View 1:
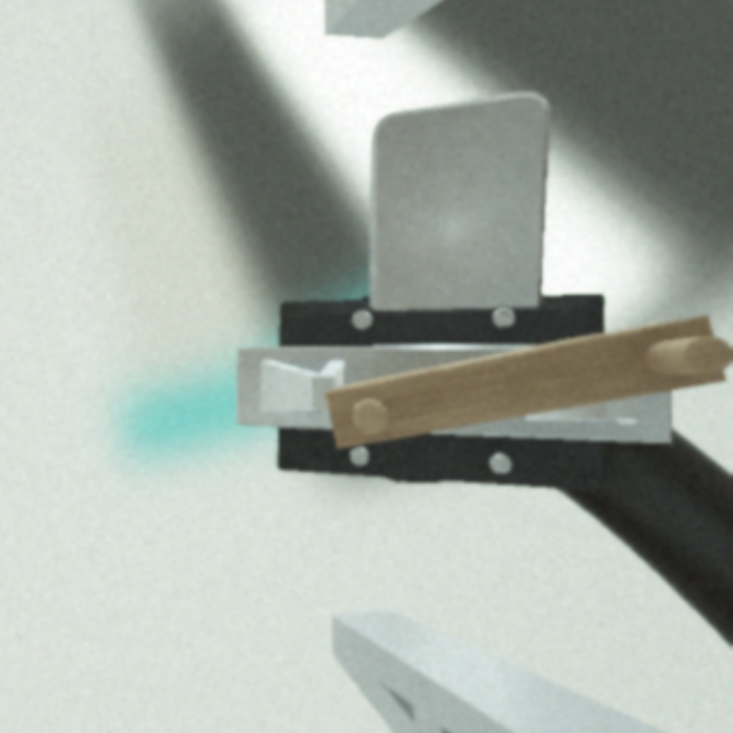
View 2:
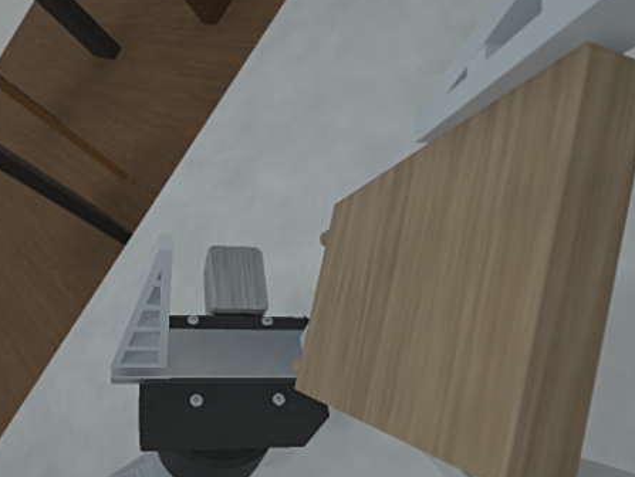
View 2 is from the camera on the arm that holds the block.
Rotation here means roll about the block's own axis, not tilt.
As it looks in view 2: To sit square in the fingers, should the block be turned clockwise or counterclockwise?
Counterclockwise
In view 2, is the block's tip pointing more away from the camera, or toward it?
Away
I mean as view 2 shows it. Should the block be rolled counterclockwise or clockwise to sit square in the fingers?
Counterclockwise
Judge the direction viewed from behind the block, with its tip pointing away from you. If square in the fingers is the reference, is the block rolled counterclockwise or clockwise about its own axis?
Clockwise
